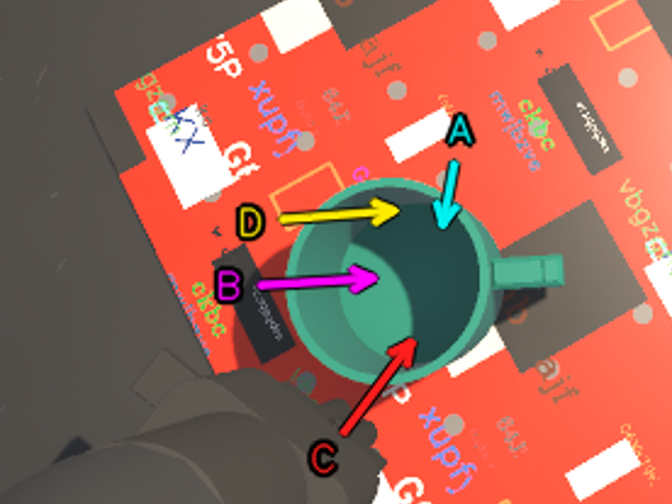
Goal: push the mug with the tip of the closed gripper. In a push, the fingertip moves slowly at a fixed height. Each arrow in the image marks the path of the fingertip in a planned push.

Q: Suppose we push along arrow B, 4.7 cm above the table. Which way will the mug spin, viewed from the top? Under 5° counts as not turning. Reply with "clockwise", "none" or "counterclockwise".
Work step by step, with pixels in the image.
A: The push goes from (261, 285) to (372, 278).
In the image, it goes mostly right.
The center of mass is at (421, 280). Projected to the push's height, it's at (416, 279).
The push's line passes through the center of mass.
Pushing right, through the center of mass, slides it with almost no turn.
Answer: none
